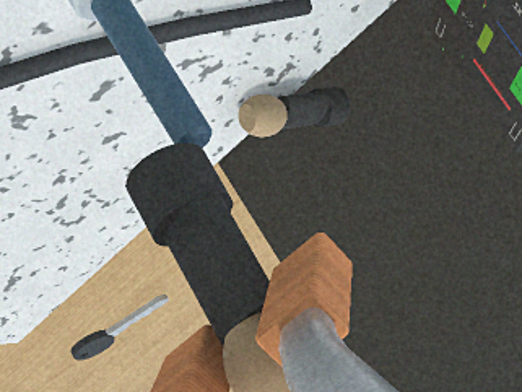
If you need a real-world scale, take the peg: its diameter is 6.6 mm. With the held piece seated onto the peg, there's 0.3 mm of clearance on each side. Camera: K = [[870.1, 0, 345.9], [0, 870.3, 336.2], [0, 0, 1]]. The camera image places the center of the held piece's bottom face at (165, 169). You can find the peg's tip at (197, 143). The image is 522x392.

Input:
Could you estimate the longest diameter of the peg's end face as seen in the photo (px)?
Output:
30
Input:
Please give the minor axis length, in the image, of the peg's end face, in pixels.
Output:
14
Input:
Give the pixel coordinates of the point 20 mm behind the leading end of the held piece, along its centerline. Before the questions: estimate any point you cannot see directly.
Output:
(220, 269)
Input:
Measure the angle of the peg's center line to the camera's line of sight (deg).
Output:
63
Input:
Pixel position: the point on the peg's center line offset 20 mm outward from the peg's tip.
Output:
(258, 241)
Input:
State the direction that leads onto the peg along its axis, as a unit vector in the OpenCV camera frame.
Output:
[-0.52, -0.83, 0.20]
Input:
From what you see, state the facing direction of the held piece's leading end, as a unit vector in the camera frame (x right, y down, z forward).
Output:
[-0.49, -0.84, 0.23]
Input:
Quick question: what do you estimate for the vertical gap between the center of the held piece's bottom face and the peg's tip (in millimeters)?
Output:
0
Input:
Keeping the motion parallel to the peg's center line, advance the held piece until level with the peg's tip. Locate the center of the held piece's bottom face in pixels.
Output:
(163, 167)
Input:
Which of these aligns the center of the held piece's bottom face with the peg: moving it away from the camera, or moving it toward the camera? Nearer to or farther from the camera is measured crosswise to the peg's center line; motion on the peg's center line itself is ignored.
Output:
Toward
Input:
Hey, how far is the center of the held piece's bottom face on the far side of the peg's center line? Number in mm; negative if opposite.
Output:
1
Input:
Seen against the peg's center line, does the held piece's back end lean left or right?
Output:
Left
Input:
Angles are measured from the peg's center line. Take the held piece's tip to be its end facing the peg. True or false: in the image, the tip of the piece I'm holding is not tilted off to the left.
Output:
True
